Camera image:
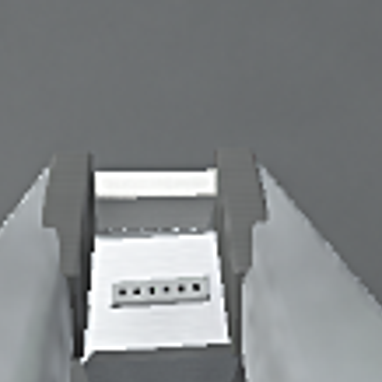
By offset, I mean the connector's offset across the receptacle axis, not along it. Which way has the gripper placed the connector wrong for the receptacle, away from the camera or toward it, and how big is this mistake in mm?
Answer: Away from the camera, 3.2 mm.

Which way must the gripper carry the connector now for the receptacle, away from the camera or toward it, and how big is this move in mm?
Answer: Toward the camera, 3.2 mm.

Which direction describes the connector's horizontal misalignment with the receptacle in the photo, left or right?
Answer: Left

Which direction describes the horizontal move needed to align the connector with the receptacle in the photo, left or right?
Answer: Right

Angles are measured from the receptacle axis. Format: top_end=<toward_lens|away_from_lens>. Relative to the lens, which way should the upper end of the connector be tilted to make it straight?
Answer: top_end=away_from_lens

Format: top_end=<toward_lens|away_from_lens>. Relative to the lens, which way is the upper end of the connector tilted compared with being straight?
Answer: top_end=toward_lens

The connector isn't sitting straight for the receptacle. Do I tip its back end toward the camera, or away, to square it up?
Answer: Away
